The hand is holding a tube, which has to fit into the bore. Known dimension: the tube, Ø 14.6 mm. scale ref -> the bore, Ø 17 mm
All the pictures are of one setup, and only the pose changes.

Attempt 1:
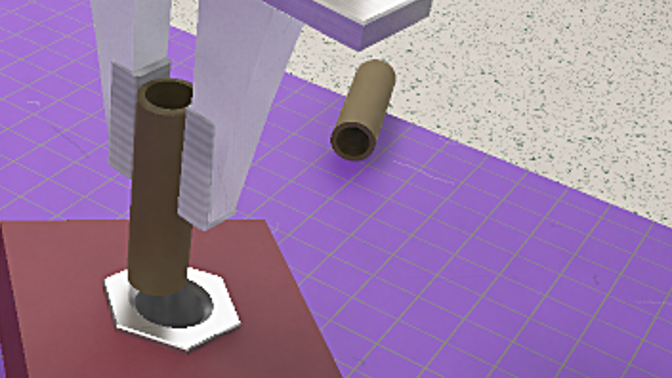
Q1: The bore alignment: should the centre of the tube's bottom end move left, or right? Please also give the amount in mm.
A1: Right, 4.3 mm

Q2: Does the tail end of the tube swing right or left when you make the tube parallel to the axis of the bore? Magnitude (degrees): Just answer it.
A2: Right, 4 degrees
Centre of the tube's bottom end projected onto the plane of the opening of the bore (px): x=155, y=283

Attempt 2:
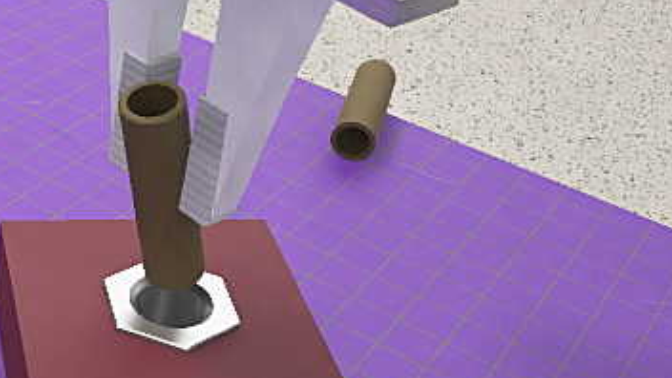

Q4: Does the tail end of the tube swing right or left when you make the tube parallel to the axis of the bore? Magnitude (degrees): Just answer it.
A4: Right, 12 degrees
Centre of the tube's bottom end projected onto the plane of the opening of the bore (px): x=171, y=284

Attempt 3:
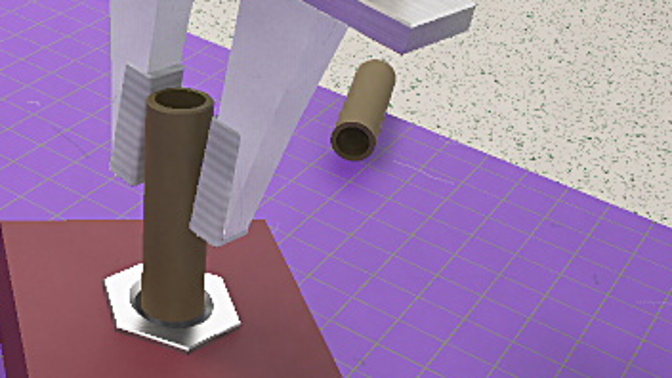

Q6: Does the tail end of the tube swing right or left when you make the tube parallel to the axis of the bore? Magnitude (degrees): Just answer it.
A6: Right, 7 degrees
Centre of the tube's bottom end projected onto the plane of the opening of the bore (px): x=170, y=312

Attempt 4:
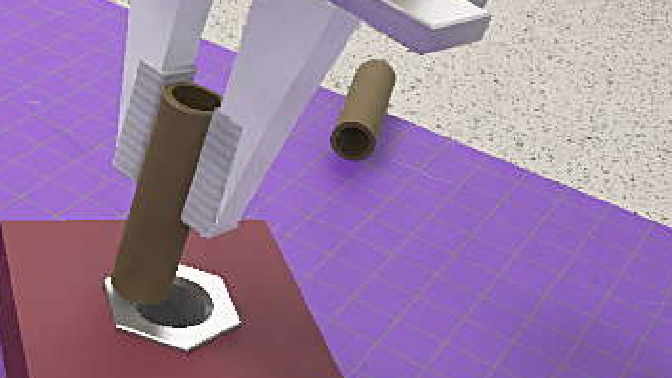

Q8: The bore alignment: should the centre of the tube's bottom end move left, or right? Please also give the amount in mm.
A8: Right, 7.8 mm

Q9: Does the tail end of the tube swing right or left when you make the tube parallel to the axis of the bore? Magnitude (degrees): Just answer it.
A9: Left, 6 degrees
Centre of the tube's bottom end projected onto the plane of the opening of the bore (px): x=139, y=288

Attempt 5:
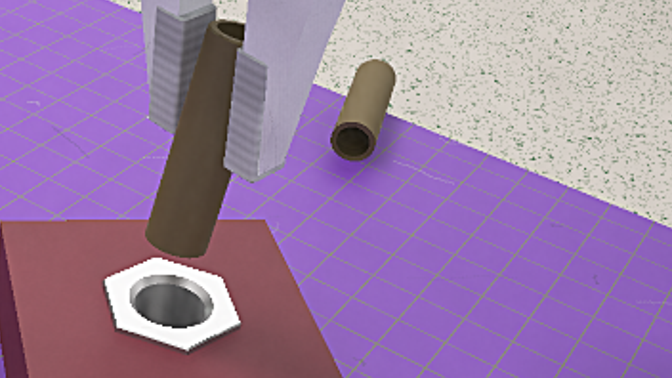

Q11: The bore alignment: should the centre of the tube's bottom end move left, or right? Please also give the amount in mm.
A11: Right, 1.4 mm

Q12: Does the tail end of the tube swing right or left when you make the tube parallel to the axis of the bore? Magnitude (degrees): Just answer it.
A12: Left, 6 degrees
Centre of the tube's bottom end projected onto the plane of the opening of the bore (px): x=164, y=302

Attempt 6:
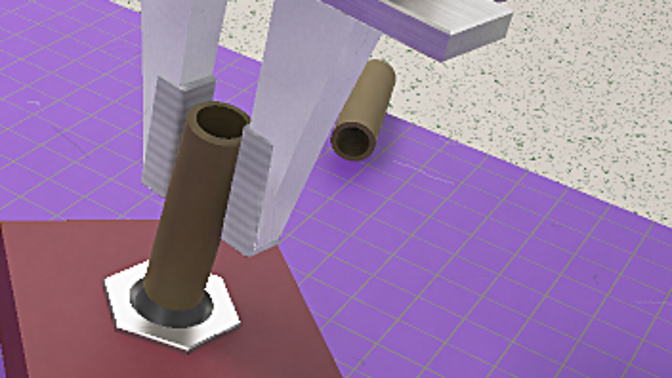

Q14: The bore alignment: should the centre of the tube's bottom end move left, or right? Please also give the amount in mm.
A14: 0.0 mm

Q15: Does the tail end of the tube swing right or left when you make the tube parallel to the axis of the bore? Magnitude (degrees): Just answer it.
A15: Left, 4 degrees
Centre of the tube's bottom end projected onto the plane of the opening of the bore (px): x=172, y=291

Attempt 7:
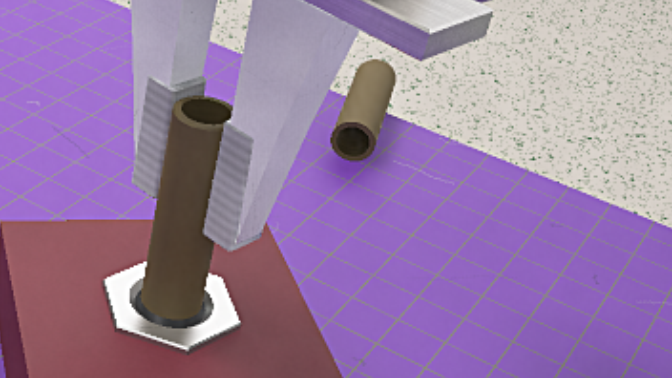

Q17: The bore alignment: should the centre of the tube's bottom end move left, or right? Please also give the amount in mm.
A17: 0.0 mm

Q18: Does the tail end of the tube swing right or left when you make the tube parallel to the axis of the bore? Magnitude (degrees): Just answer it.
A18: 0 degrees
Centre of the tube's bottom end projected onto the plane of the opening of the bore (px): x=171, y=300

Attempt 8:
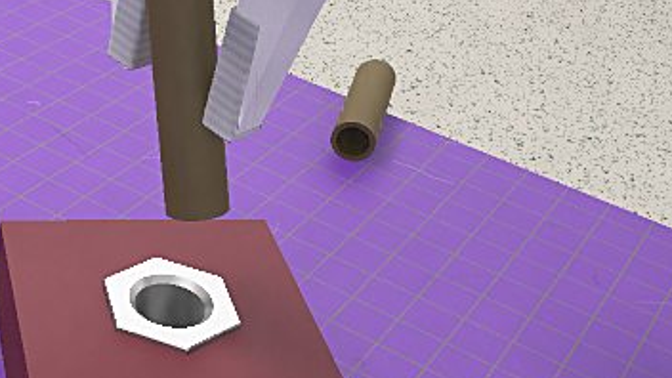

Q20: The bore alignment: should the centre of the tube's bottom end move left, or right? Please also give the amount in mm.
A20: Left, 2.1 mm

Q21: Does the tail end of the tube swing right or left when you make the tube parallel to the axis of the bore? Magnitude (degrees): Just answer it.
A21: Right, 15 degrees
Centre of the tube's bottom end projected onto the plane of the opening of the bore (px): x=181, y=293
